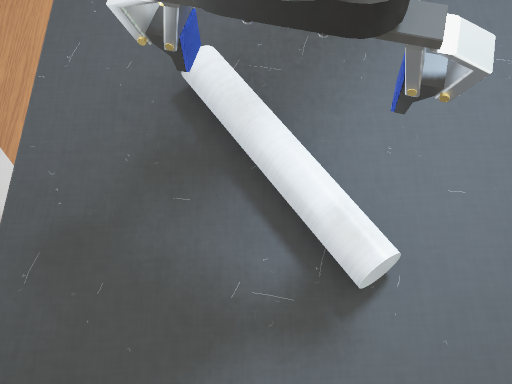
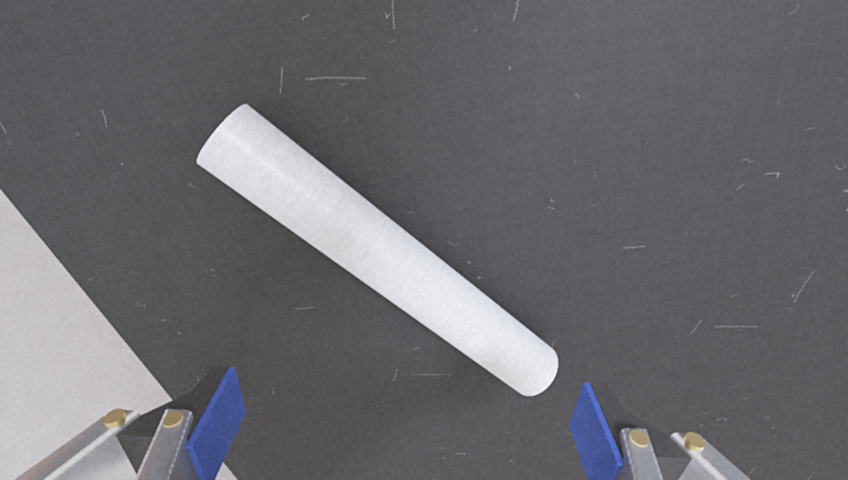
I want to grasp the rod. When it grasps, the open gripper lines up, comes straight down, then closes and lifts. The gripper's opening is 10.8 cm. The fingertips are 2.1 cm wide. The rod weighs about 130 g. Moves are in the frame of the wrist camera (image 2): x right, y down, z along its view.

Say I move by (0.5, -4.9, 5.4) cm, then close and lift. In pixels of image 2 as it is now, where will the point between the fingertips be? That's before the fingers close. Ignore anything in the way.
(424, 242)

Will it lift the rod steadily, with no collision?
No
